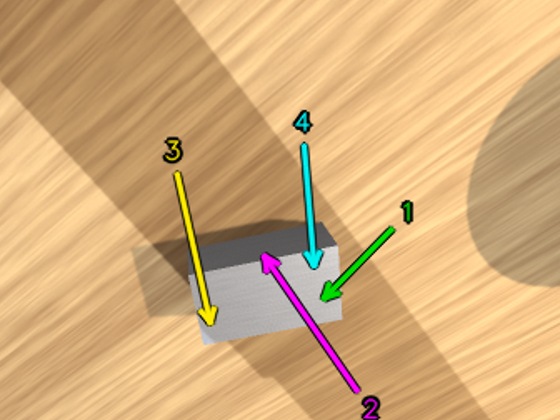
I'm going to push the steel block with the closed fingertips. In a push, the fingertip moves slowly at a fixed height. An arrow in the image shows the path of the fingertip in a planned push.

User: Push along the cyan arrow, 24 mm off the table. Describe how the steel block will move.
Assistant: It slides, and turns clockwise by about 20° (seen from above).
